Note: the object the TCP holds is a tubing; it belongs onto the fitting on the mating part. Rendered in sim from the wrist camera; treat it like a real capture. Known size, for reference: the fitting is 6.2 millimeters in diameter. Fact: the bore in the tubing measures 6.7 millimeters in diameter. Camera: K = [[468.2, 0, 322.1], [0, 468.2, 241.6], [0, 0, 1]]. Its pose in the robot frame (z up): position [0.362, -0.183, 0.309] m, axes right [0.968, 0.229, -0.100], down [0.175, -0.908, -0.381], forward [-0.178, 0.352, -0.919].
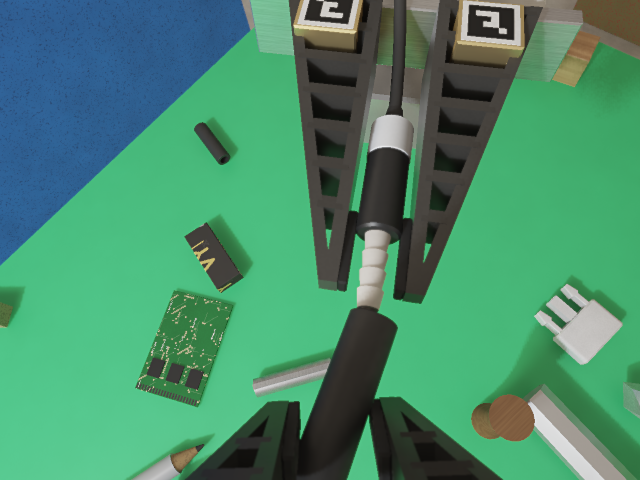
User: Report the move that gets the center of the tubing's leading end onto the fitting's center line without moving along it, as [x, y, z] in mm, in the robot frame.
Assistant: [-1.6, -0.1, -0.2]
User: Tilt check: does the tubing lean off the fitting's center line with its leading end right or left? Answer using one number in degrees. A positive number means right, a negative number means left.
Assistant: +12
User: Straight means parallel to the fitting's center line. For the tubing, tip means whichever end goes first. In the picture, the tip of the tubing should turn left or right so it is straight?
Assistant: left
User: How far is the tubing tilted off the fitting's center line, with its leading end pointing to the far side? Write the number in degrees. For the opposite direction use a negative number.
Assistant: 0
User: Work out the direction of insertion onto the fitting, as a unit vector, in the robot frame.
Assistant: [-0.07, 1.00, -0.07]
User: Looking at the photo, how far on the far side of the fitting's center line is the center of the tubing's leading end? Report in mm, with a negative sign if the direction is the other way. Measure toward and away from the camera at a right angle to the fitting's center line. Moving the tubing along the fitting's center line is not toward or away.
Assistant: 0
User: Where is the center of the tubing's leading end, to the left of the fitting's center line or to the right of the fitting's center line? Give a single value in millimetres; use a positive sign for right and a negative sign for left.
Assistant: +2
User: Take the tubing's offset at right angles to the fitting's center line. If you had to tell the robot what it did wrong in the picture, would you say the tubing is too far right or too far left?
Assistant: I'd say it's too far right.
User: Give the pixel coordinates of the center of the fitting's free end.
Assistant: (367, 309)
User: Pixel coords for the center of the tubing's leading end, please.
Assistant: (374, 318)
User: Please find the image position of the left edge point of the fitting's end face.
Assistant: (357, 307)
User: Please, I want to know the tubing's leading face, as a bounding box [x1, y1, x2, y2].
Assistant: [350, 307, 398, 329]
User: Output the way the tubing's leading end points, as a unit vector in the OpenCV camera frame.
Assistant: [0.37, -0.85, 0.38]
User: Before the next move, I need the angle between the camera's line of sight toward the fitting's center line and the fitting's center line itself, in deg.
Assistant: 72°
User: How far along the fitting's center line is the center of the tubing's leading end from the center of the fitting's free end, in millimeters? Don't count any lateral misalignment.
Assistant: 2 mm
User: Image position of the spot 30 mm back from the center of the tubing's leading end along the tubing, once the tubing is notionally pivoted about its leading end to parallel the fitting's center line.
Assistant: (354, 467)
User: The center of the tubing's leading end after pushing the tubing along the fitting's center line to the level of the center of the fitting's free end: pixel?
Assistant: (375, 310)
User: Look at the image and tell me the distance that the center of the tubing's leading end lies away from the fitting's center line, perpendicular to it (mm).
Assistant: 2 mm
